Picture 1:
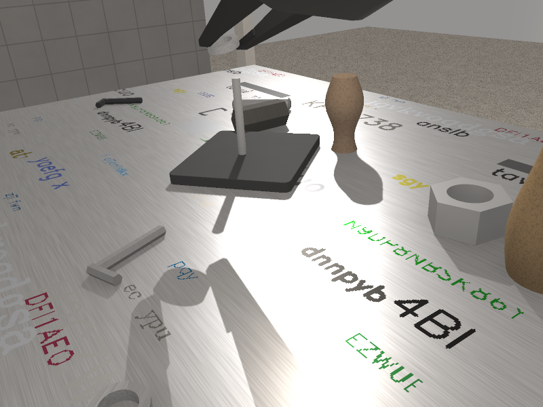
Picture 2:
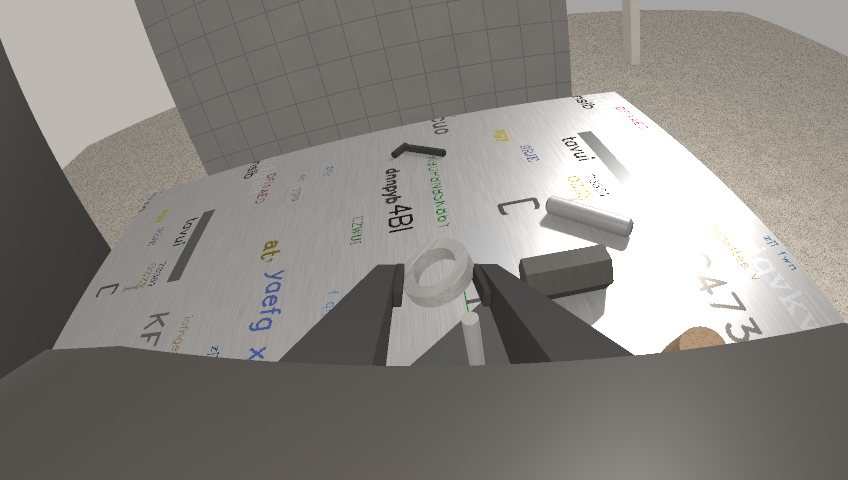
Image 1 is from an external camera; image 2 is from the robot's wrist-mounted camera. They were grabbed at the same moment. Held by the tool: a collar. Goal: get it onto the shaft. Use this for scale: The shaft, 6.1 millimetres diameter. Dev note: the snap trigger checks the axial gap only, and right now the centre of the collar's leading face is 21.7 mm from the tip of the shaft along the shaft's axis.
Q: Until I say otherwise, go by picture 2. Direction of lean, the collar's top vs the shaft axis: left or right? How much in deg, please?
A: Left, 14°
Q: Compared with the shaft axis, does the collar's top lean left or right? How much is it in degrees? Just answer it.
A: Left, 14°
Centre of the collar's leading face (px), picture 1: (224, 48)
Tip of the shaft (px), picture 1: (235, 77)
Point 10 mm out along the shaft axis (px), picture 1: (234, 63)
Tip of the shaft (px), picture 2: (469, 318)
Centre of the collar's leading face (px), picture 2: (440, 277)
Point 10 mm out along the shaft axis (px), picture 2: (466, 298)
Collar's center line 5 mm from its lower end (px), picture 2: (433, 267)
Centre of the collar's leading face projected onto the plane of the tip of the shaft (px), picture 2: (449, 321)
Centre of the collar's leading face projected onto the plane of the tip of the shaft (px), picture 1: (227, 79)
